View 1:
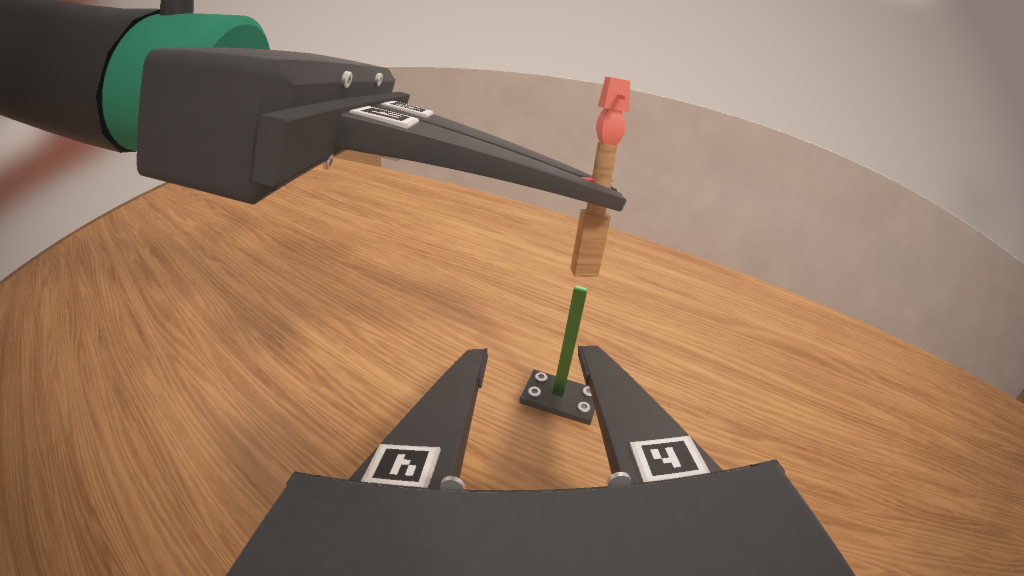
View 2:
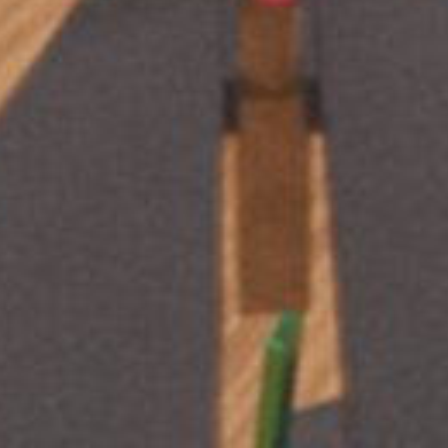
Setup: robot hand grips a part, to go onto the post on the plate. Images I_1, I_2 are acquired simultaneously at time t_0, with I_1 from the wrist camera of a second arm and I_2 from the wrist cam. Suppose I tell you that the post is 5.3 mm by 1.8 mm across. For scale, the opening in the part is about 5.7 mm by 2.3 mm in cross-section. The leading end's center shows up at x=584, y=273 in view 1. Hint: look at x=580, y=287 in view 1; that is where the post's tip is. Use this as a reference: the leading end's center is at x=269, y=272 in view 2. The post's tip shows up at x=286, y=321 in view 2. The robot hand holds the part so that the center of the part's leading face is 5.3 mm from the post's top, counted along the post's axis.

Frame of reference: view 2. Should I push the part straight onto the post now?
No. Tilt the part's back end 4.9° to the right, pivoting on its leading end. Roll it 28.1° clockwise, as seen from its back end. Move the part 1.9 mm to the right. Then slide it straight on.
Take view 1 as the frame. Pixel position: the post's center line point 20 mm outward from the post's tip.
x=589, y=241
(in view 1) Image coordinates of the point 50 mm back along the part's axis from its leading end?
x=608, y=140
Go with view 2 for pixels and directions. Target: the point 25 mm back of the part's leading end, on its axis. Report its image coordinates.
x=268, y=48
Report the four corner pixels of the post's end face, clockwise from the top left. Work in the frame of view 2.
x=291, y=301, x=300, y=305, x=281, y=342, x=271, y=338
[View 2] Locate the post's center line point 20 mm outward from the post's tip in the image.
x=307, y=157
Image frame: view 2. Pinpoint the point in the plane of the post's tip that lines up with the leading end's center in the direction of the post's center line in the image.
x=264, y=313
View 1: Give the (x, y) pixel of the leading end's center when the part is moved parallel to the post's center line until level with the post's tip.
x=581, y=284
